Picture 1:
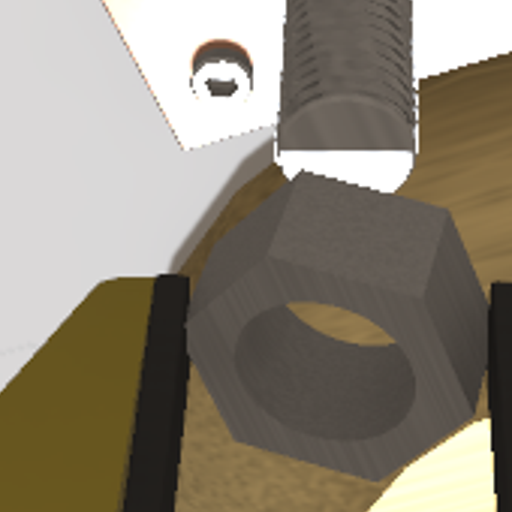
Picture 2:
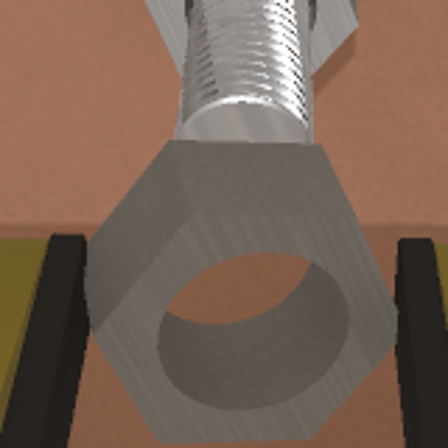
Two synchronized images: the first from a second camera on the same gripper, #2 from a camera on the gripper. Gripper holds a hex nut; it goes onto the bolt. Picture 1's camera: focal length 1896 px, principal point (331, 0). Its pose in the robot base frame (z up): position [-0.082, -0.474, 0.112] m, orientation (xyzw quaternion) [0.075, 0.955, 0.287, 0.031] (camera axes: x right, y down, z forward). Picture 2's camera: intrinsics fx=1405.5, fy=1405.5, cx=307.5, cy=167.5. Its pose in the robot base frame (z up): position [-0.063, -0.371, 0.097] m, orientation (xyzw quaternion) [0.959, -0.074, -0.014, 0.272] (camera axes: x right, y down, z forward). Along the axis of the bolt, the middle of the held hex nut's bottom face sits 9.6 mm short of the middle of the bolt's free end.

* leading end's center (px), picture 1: (355, 279)
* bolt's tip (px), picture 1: (346, 154)
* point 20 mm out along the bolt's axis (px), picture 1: (342, 424)
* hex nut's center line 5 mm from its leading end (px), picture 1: (332, 347)
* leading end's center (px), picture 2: (227, 251)
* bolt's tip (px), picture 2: (243, 158)
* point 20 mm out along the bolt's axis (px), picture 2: (231, 395)
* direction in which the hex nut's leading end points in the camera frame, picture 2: [-0.23, -0.50, 0.83]
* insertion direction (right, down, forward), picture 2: [-0.01, -0.52, 0.85]
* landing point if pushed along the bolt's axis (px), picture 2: (233, 151)
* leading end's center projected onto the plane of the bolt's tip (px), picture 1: (356, 160)
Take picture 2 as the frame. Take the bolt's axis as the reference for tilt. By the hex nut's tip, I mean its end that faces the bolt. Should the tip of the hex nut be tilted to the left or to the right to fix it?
The tip should be tilted to the right.
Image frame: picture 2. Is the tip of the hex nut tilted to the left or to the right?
The tip is tilted to the left.
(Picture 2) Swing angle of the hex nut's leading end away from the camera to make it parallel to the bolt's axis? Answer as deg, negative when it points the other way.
-1
